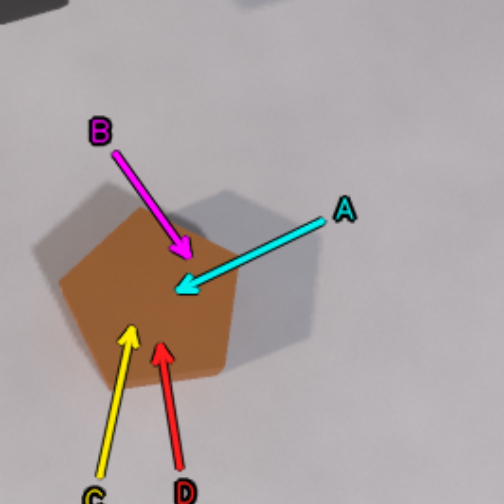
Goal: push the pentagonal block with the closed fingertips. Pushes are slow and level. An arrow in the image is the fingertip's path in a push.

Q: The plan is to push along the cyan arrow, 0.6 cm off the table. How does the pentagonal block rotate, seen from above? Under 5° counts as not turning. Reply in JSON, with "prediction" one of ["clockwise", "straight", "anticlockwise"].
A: {"prediction": "straight"}
